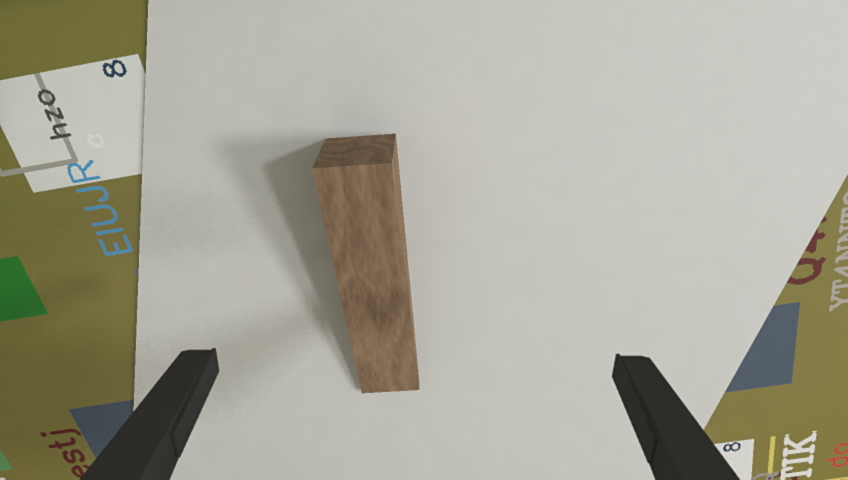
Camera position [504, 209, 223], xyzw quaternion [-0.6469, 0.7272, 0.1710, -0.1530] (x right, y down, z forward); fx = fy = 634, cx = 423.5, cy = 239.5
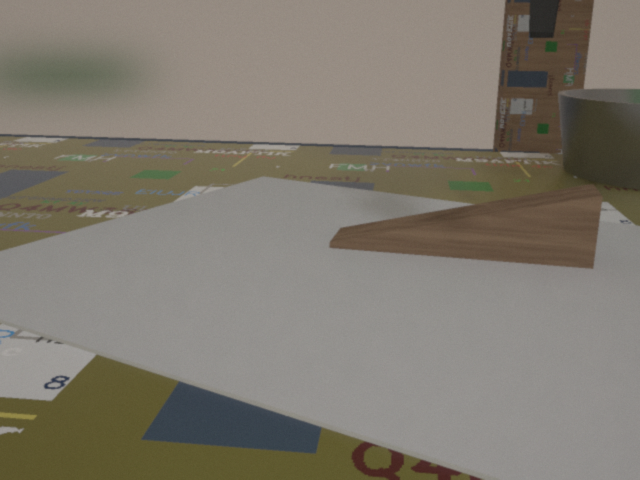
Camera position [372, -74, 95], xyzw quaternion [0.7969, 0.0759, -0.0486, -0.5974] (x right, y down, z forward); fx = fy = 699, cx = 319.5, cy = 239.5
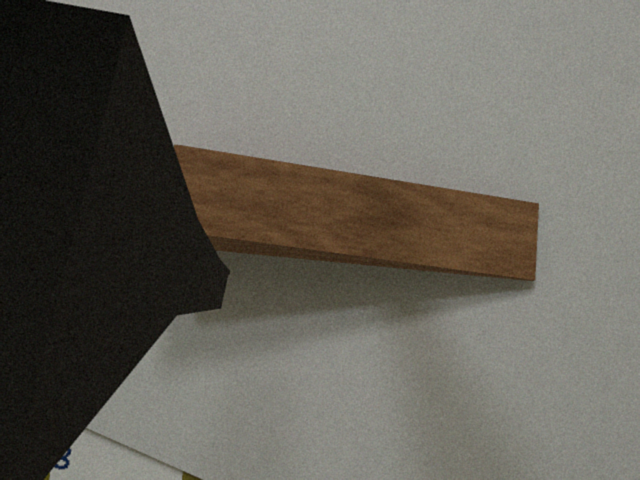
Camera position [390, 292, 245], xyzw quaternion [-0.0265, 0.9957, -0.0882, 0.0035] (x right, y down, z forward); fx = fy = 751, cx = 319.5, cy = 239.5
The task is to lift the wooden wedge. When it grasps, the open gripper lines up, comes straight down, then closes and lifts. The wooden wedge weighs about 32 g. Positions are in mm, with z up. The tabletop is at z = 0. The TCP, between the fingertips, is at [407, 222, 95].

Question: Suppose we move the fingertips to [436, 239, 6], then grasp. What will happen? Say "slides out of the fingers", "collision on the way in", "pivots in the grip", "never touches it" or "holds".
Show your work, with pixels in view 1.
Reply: Open fingertips: [222, 144] and [500, 149]
Their height above the table: 6 mm
Way in: clear.
The fingers overlap it by 26 mm from their tips.
Width at the pads: 25 mm
Once gripped, the pads press on it head-on.
Weight: about 32 g
Center of mass: [371, 251], 41 mm horizontally from the middle of where it's gripped
The pads can hold that.
Answer: holds

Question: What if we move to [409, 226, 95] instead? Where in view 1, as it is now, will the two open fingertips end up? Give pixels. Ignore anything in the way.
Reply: [201, 353] and [598, 359]

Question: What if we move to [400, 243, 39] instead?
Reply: [211, 278] and [506, 282]

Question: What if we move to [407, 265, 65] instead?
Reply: [105, 310] and [440, 315]
